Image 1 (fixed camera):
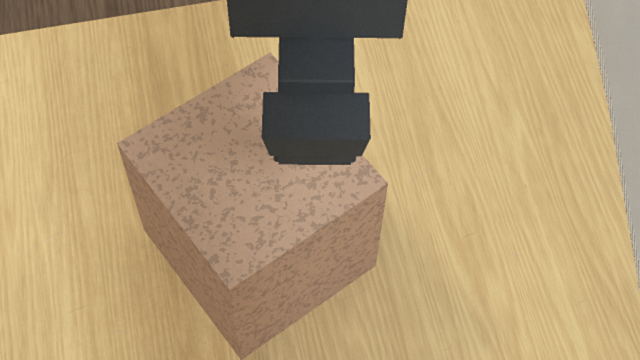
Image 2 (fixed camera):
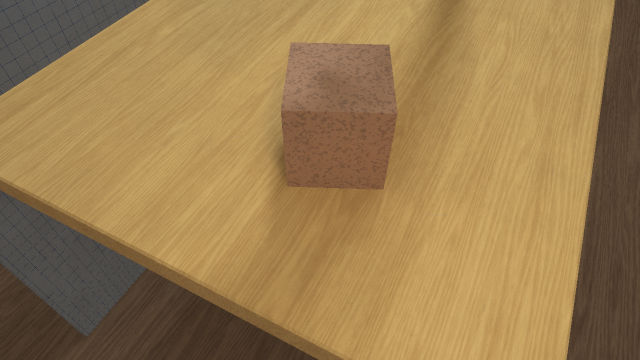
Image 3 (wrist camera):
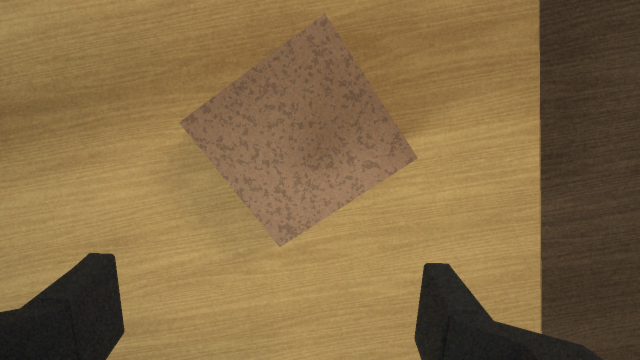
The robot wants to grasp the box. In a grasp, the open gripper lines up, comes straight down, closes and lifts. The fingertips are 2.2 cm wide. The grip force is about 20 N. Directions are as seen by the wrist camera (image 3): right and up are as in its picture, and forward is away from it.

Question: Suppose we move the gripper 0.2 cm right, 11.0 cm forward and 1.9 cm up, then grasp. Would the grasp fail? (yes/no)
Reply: yes
